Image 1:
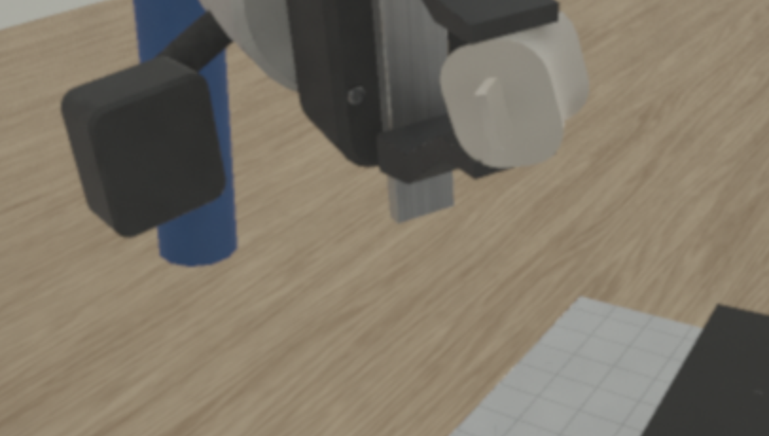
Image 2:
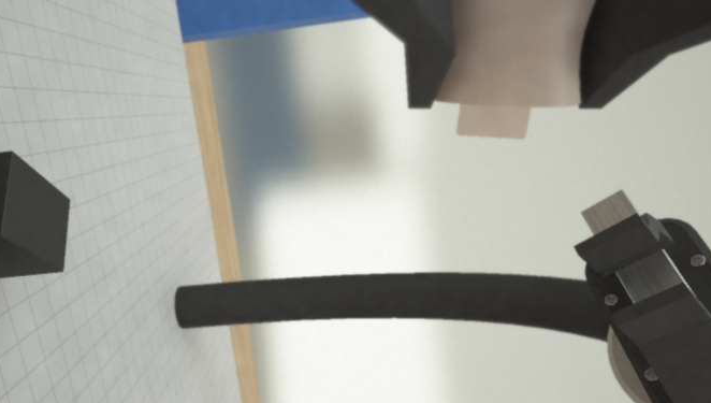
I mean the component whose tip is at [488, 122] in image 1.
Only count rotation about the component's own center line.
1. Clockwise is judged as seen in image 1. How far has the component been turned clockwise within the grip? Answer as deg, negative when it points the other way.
-15.5
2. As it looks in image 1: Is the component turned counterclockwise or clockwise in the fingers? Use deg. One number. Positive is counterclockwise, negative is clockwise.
15.5
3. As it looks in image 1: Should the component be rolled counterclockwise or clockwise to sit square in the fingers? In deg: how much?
clockwise, 15.5°
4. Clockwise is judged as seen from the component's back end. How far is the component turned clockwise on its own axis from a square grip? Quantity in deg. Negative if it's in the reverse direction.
15.5
